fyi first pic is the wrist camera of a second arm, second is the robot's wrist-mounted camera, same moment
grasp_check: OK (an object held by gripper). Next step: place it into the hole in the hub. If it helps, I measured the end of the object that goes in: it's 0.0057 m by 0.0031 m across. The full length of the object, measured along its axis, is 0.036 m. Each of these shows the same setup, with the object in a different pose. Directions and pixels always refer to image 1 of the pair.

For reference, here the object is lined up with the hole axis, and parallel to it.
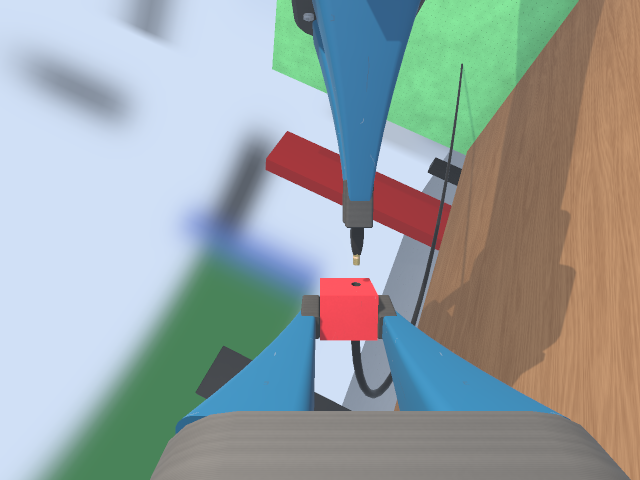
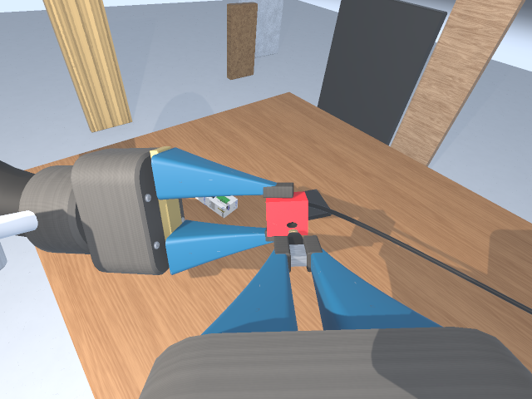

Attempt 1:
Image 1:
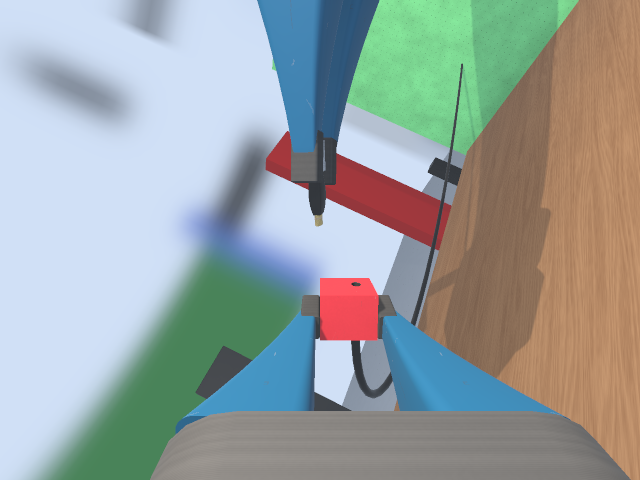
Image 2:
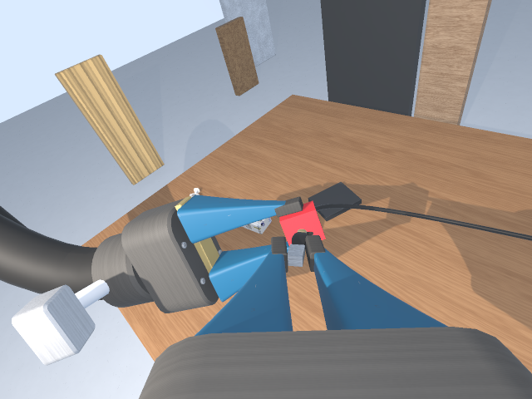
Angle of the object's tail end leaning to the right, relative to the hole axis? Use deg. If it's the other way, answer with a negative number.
-2
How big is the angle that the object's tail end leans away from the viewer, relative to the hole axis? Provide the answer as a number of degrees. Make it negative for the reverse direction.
-10
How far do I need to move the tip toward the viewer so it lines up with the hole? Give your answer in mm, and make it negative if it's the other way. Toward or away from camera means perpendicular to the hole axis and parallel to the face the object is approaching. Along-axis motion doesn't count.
-2
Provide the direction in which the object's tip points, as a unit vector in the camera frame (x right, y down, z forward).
[0.05, 0.95, 0.32]
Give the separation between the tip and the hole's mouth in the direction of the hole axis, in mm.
27 mm

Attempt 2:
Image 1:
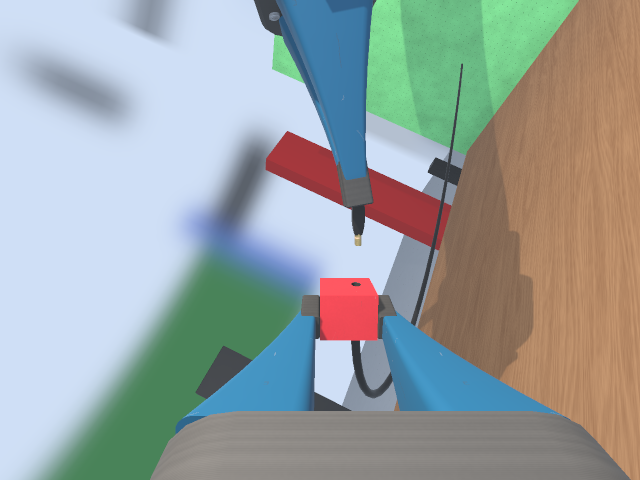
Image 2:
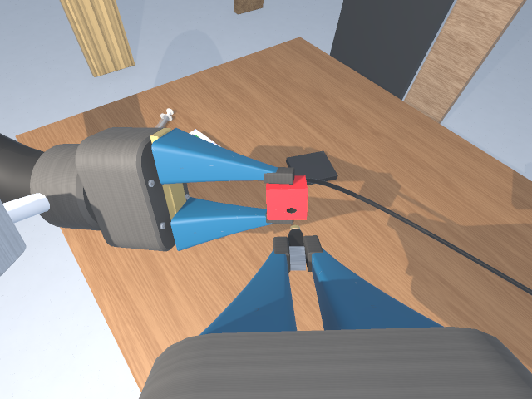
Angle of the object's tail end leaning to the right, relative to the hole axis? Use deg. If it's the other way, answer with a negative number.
-1
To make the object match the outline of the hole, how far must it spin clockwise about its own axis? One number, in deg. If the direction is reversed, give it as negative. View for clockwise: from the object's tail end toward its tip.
0
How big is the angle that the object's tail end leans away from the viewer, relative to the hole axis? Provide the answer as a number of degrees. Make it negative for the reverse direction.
0
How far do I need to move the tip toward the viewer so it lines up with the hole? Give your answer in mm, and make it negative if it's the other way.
2
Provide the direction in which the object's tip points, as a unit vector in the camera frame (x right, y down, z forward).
[0.02, 0.99, 0.16]
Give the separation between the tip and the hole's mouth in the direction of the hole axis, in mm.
18 mm

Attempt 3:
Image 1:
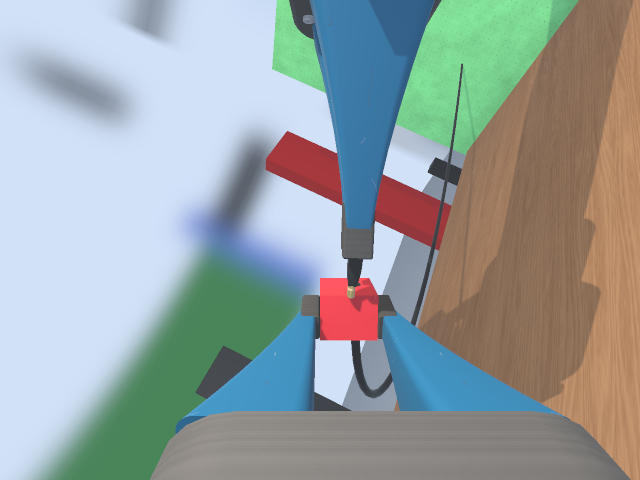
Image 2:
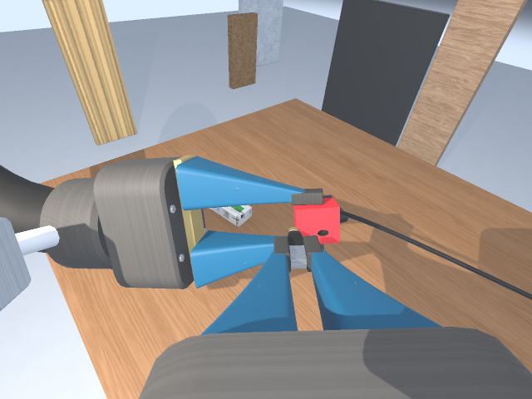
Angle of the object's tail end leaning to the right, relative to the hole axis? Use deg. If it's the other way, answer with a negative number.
6
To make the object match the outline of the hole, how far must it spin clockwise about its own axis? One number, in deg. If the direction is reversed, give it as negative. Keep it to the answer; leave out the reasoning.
-2
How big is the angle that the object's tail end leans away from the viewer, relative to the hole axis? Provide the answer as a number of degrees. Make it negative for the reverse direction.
0
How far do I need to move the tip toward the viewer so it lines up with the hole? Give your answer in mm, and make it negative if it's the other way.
-19
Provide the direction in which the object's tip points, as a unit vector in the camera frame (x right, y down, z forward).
[-0.11, 0.98, 0.17]
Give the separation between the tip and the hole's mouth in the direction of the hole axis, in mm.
0 mm
